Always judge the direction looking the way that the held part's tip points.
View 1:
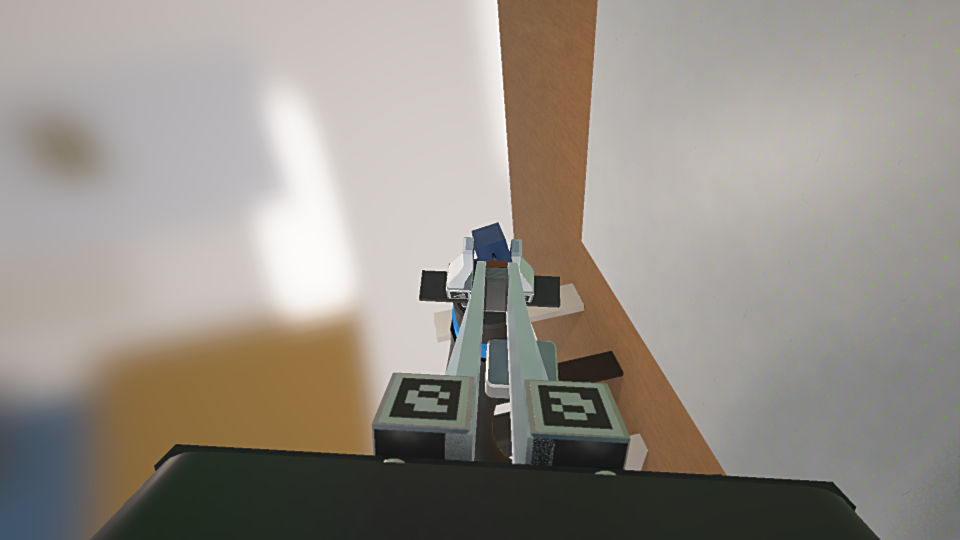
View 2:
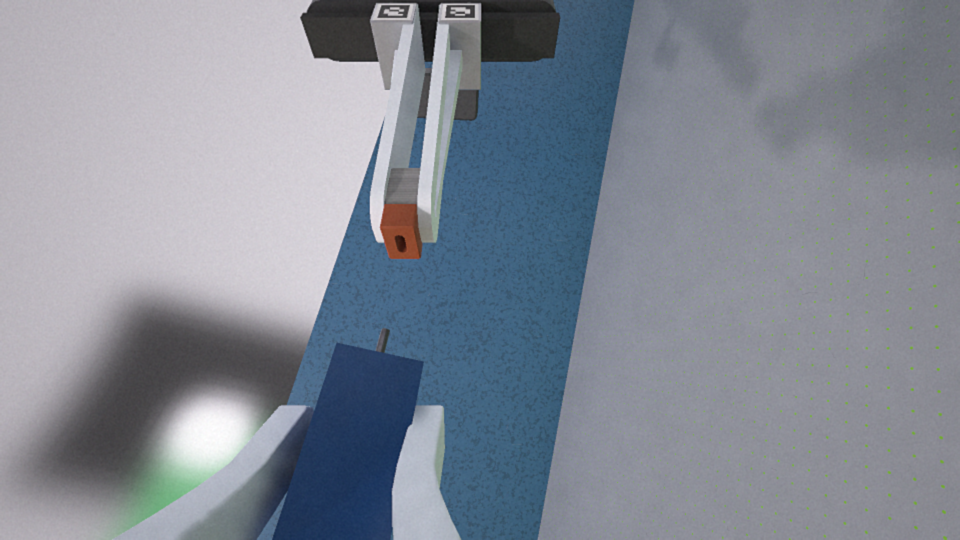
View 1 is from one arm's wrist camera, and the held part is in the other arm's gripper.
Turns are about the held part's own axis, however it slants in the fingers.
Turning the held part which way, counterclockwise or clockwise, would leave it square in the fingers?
counterclockwise
